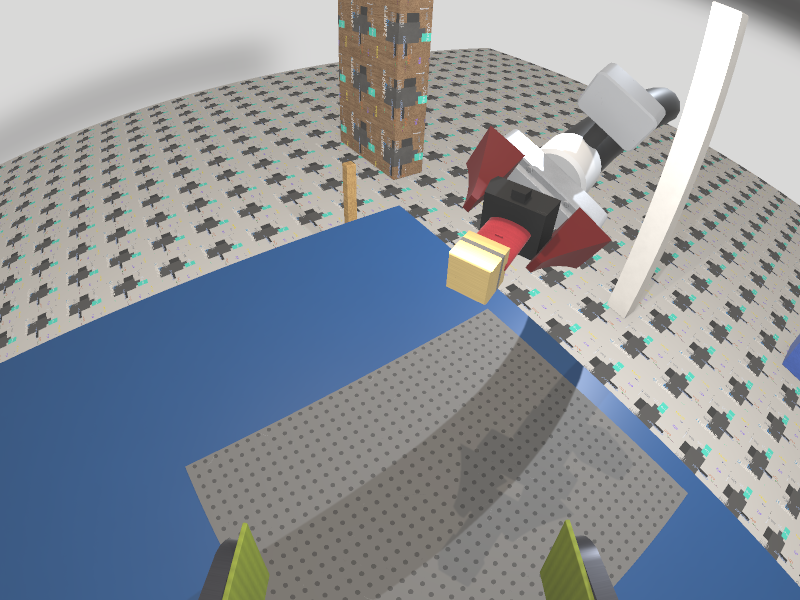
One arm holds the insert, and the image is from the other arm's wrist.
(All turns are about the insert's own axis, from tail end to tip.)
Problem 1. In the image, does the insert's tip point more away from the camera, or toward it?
toward
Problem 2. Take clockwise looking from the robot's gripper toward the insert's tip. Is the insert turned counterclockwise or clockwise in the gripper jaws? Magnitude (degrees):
24 degrees clockwise
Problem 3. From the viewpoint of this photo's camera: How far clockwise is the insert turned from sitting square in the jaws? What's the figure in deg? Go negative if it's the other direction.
-24
